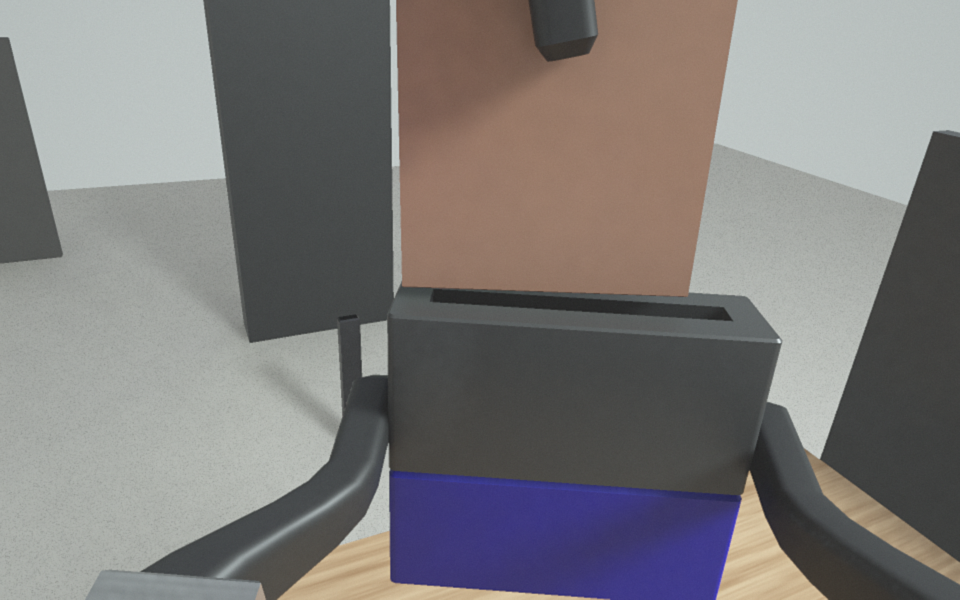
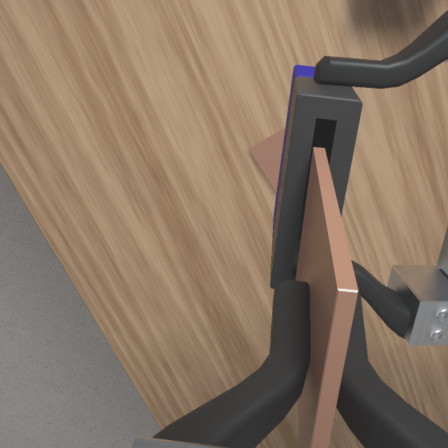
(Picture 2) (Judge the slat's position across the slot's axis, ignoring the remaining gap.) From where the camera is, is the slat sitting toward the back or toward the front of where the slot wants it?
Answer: back

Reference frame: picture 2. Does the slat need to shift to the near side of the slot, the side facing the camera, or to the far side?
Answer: near

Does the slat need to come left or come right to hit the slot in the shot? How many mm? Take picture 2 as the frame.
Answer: Right, 1.7 mm

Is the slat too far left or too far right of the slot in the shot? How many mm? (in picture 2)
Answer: Left, 1.7 mm

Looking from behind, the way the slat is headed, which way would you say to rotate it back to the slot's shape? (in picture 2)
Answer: Clockwise.

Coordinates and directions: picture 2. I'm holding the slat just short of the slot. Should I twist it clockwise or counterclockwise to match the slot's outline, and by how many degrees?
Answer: Clockwise, 2 degrees.
